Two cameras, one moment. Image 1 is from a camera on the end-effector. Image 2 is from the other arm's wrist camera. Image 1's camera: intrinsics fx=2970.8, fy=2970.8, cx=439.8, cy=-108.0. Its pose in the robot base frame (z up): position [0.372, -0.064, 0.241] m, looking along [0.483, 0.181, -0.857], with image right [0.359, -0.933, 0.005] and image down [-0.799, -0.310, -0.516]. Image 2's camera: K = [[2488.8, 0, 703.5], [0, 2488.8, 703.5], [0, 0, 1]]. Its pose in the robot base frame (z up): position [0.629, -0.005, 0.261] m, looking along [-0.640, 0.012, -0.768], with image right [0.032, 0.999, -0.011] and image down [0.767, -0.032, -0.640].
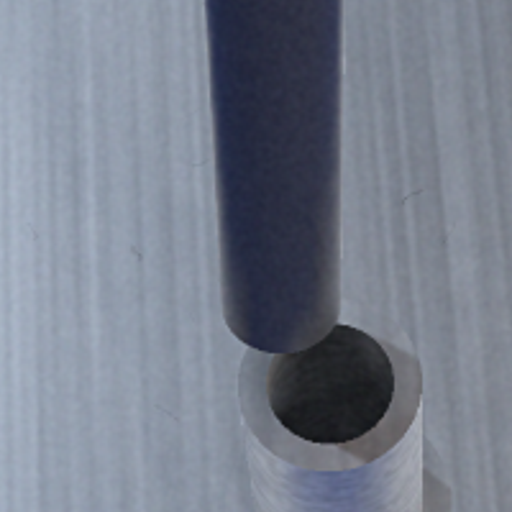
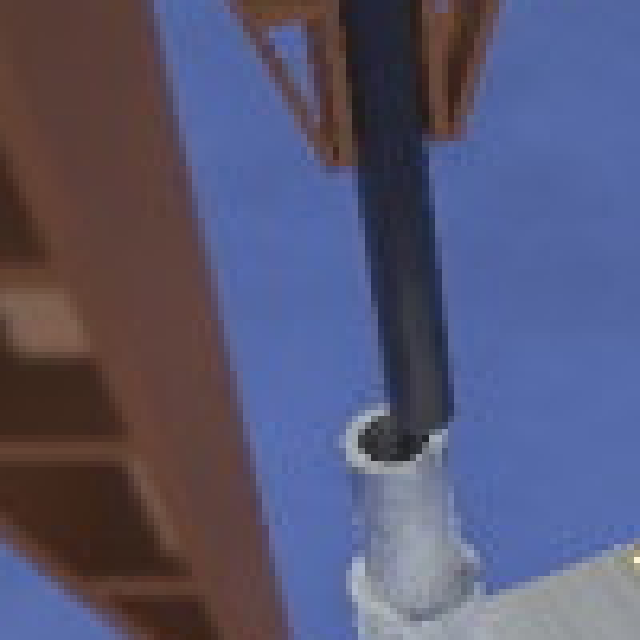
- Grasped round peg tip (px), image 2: (421, 409)
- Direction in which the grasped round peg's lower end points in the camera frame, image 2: [-0.02, 0.54, 0.84]
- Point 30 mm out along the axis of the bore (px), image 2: (361, 221)
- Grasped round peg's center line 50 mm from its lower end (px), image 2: (377, 53)

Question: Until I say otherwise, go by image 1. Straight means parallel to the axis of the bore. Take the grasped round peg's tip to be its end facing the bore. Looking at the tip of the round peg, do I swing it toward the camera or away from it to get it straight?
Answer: Away

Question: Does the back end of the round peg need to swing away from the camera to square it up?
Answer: No
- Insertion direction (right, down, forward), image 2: [0.01, 0.64, 0.77]
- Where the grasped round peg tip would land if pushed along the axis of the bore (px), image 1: (285, 338)
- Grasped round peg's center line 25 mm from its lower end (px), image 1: (275, 55)

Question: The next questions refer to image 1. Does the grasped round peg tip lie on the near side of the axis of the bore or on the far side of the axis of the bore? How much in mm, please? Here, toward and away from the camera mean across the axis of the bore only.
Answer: Far side, 3.1 mm

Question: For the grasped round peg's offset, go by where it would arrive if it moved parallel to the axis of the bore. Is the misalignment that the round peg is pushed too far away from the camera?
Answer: Yes

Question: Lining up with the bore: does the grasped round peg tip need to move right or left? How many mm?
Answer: Right, 2.5 mm

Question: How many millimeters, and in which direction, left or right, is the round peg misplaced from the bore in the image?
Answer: 2.5 mm, left
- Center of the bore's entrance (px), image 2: (394, 438)
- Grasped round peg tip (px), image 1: (281, 300)
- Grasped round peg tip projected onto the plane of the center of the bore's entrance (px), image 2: (426, 448)

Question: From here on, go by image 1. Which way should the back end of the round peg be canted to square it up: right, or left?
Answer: It should be canted left.
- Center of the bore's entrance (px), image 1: (330, 383)

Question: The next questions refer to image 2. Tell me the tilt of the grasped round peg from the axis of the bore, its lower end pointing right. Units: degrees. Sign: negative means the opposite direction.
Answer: 0
